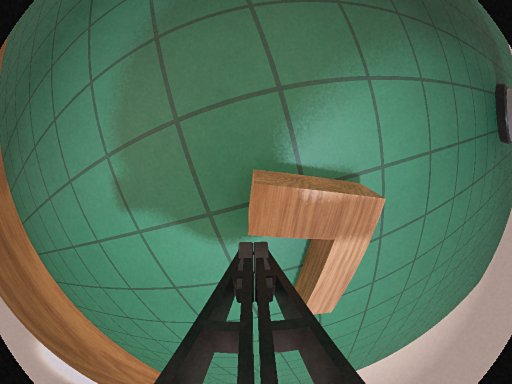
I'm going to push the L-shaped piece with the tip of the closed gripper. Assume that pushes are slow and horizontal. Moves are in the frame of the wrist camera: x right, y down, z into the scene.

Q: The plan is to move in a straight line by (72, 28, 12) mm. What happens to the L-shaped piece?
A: It slides, and turns counterclockwise by about 40° (seen from above).

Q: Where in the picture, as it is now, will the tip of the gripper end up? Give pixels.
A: (362, 276)

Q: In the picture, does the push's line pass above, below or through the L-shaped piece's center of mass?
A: Below it
